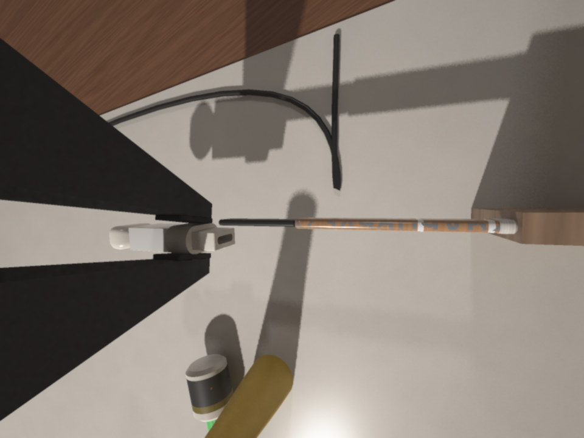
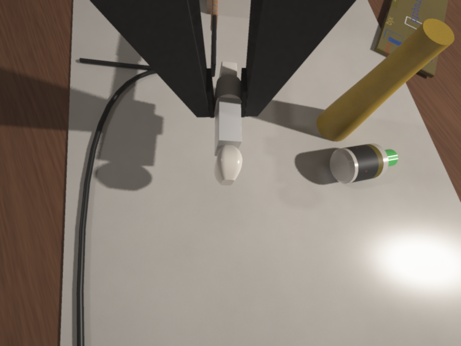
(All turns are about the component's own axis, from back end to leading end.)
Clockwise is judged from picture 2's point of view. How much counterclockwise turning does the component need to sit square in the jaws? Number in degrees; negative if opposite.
9
